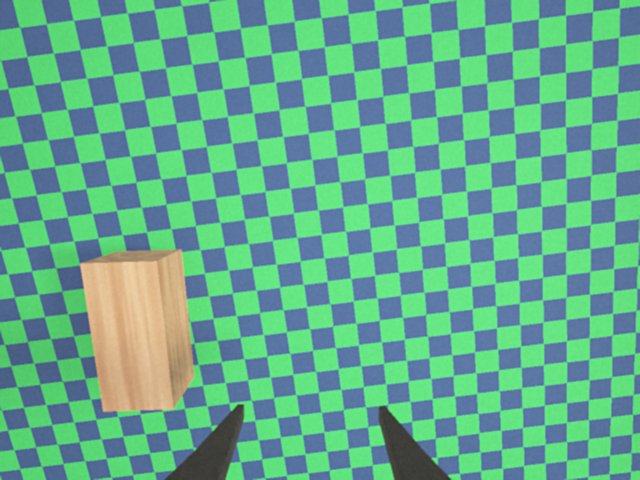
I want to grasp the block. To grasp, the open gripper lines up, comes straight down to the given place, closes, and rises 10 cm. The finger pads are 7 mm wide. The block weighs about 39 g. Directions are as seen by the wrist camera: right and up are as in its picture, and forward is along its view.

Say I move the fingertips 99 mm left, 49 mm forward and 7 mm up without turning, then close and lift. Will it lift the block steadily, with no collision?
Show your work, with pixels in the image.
Open fingertips: (77, 349) and (175, 350)
Their height above the table: 5 mm
Way in: a finger hits the block at (156, 378).
Answer: No.

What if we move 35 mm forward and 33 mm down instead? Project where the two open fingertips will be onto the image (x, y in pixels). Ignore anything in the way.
(260, 442) and (365, 443)

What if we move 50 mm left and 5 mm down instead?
(111, 424) and (246, 425)

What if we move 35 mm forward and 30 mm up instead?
(260, 311) and (365, 312)

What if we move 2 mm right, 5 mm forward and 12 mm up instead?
(251, 373) and (380, 375)

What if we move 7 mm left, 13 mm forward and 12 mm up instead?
(235, 364) and (356, 366)

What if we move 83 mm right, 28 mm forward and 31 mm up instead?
(436, 312) and (546, 313)
